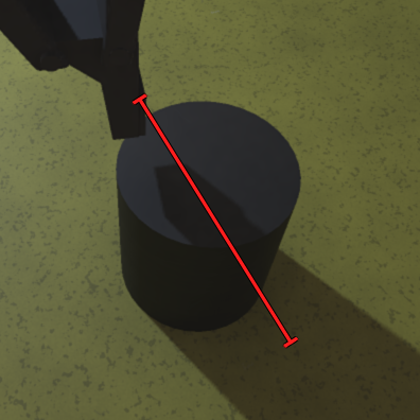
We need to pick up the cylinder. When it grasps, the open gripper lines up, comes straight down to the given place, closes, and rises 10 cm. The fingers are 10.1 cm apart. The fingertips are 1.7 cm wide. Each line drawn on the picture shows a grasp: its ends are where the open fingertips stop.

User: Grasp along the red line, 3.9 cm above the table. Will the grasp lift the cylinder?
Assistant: Yes.
